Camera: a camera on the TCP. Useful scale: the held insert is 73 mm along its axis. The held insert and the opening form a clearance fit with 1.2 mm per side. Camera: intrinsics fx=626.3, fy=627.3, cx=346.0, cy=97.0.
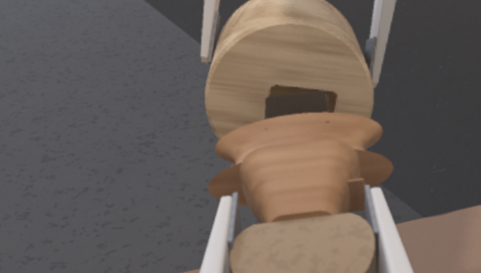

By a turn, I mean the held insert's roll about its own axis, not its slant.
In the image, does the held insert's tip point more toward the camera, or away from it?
Away

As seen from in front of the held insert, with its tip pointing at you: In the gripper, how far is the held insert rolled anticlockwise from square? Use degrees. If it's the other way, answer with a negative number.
-4

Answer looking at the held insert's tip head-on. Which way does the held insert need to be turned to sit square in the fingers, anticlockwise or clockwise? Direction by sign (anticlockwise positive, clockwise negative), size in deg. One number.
4

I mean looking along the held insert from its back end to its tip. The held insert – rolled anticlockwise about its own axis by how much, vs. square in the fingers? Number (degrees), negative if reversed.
4
